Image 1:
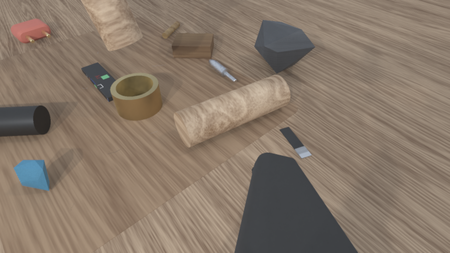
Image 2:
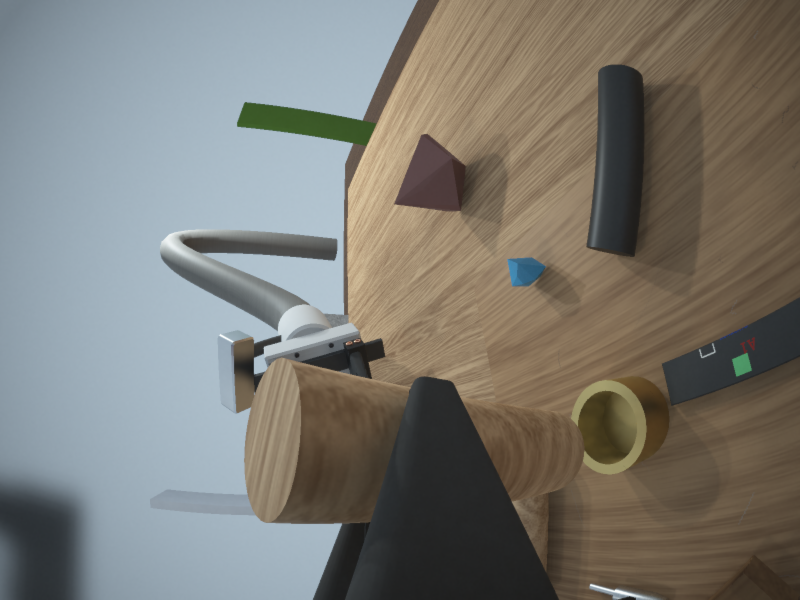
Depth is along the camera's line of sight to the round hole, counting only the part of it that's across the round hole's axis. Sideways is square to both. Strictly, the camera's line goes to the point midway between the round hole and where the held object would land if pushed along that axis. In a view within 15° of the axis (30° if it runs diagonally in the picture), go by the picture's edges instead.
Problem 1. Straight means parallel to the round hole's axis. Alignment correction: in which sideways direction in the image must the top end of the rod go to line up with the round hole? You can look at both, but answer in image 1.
Right

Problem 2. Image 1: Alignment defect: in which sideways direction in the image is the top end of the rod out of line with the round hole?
Left

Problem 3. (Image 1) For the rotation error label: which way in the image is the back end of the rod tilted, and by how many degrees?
Left, 12°

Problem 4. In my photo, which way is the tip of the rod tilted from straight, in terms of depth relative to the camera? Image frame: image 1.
Toward the camera

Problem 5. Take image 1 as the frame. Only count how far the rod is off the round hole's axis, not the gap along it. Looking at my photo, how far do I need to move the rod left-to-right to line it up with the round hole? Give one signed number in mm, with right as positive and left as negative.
-2 mm

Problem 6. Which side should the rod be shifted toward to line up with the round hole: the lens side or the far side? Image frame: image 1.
the lens side

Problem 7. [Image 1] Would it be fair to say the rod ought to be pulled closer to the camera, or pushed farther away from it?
pulled
